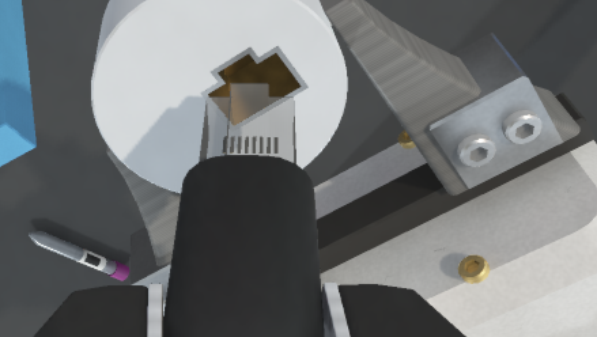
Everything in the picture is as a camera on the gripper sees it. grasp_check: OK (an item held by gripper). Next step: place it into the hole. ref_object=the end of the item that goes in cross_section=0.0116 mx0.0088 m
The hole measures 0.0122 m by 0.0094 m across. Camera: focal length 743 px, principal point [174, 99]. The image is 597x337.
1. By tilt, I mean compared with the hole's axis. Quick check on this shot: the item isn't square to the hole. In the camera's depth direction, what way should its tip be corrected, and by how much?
Away from the camera, 3°

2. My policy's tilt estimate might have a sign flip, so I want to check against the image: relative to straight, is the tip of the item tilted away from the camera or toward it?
The tip is tilted toward the camera.

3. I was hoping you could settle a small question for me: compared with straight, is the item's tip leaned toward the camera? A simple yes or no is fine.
Yes

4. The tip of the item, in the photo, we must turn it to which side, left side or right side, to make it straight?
left

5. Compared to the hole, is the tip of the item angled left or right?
Right.

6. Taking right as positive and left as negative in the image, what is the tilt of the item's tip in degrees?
7°

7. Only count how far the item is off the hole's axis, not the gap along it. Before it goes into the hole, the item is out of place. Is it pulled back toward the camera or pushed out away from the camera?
Pulled back

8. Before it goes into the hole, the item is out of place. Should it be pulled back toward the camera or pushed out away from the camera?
Pushed out

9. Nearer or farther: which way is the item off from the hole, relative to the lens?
Nearer

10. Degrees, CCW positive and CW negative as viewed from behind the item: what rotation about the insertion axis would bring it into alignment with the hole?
32°

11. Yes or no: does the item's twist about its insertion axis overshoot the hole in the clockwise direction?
Yes

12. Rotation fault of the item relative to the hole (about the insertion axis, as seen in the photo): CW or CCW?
CW

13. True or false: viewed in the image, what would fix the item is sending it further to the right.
True

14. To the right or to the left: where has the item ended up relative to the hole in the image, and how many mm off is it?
To the left, 1.2 mm
